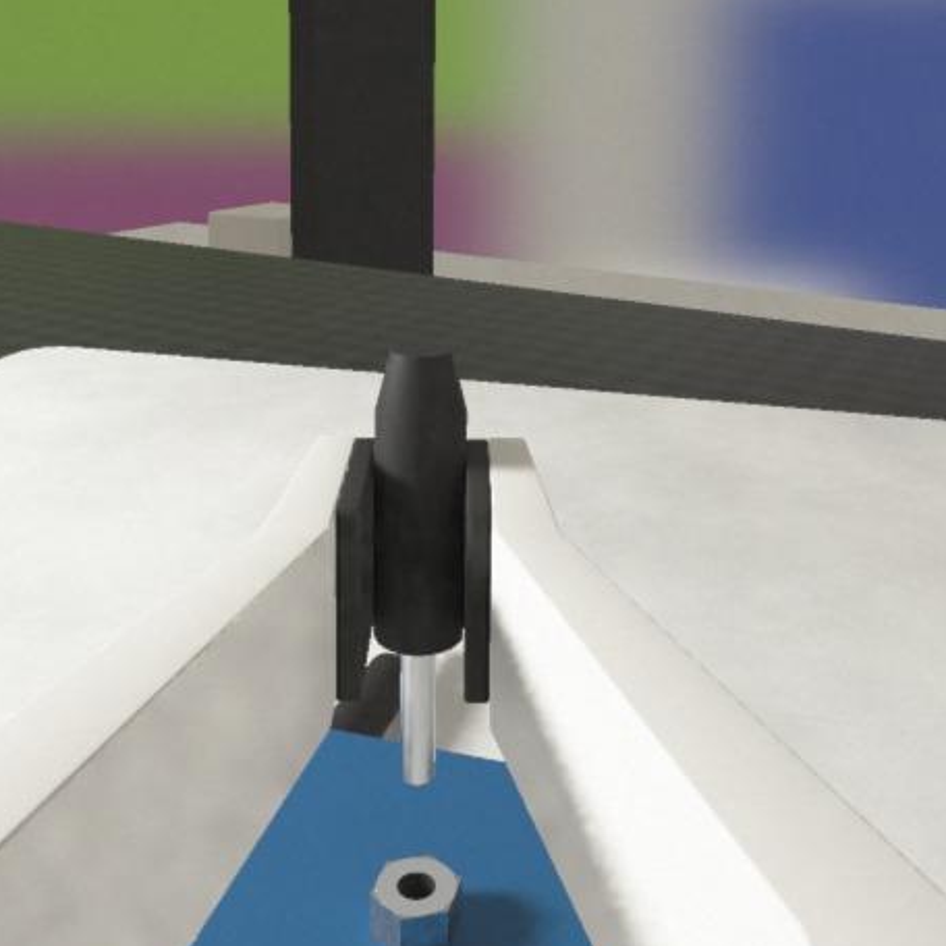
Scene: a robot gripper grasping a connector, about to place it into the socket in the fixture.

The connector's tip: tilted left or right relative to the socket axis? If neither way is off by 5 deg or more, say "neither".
neither
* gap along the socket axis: 0.014 m
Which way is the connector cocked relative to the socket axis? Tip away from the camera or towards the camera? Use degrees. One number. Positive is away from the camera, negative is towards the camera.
0
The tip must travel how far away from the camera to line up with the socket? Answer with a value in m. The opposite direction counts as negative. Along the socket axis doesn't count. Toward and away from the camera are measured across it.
0.000
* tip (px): [417, 778]
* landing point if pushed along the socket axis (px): [416, 885]
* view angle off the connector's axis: 55 deg
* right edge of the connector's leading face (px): [429, 778]
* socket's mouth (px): [416, 886]
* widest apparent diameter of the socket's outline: 39 px
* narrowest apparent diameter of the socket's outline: 28 px
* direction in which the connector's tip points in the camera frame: [-0.01, 0.99, 0.15]
